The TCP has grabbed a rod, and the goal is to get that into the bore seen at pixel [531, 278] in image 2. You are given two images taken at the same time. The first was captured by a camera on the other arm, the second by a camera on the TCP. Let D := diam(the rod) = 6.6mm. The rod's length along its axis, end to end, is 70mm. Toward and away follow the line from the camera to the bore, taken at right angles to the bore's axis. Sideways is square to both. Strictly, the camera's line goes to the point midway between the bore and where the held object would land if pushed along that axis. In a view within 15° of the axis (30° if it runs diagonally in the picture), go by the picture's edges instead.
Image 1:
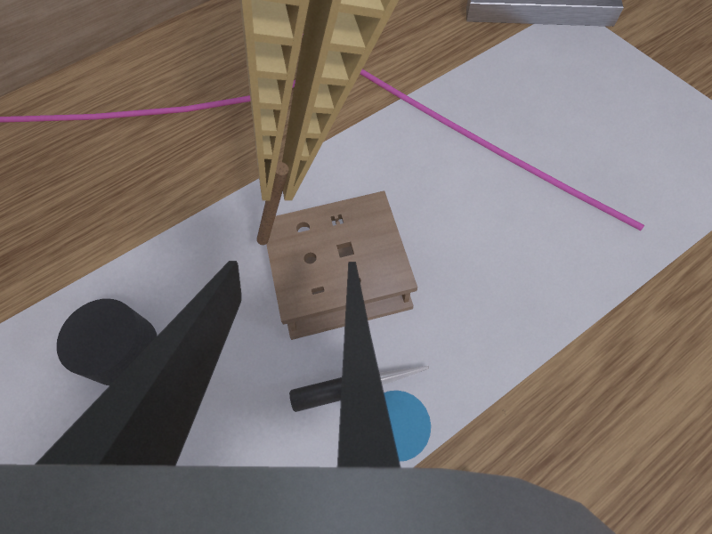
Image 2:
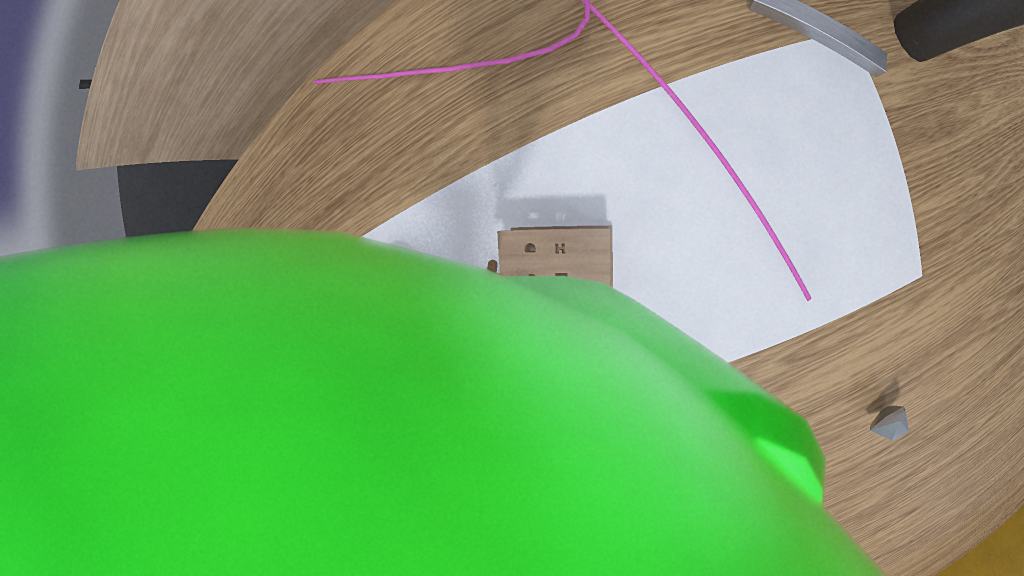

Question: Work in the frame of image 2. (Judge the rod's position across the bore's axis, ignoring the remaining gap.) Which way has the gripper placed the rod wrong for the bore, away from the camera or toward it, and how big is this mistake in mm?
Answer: Away from the camera, 14.2 mm.
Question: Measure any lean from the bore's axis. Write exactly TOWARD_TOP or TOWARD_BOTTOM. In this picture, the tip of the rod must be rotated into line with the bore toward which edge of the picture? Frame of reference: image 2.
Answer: TOWARD_BOTTOM
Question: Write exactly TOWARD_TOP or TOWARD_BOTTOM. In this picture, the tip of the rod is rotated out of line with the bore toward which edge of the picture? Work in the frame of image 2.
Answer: TOWARD_TOP
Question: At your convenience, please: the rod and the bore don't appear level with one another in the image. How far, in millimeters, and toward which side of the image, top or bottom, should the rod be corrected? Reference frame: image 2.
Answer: Toward the bottom, 22.4 mm
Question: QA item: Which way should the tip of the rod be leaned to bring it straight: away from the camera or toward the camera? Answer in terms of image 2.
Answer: The tip should be leaned 12.5° toward the camera.
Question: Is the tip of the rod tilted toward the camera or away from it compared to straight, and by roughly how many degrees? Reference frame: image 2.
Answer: Away from the camera, 12.5°
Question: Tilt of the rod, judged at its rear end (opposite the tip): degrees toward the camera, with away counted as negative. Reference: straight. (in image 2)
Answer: 12.5°
